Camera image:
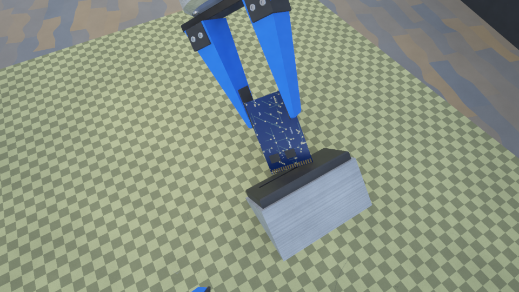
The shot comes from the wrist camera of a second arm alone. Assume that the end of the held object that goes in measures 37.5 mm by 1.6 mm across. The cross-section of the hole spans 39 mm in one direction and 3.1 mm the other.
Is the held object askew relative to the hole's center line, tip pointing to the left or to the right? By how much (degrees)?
1 degree left
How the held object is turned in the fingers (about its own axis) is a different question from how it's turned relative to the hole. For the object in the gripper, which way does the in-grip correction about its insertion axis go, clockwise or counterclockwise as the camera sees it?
clockwise
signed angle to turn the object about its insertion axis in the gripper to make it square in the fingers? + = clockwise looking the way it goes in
+20°
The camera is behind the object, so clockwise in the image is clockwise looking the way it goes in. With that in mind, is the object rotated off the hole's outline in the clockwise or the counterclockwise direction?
It's rotated off in the clockwise direction.
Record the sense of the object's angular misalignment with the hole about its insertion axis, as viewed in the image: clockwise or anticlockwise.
clockwise
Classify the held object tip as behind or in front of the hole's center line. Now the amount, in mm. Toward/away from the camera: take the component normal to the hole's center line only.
Unclear from this view: probably between 2.0 mm in front and 10.0 mm behind. A closer look or another angle would help.
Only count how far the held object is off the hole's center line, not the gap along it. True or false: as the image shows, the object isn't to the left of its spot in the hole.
True
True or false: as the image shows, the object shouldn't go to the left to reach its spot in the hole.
False
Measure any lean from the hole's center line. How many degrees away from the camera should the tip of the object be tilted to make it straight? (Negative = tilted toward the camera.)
-3°
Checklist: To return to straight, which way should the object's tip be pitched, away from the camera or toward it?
The tip should be pitched 3° toward the camera.
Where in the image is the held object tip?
(292,168)
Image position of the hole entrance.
(279,176)
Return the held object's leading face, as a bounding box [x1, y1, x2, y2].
[271, 161, 313, 174]
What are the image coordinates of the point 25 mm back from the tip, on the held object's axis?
(282,142)
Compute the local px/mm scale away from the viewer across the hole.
0.4
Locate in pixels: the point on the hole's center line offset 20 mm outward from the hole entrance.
(270,155)
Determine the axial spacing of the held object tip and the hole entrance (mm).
0.8
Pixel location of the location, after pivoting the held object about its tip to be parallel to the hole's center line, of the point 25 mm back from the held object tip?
(281,141)
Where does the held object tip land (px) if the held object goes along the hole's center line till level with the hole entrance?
(292,168)
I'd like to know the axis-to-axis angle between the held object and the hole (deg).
3
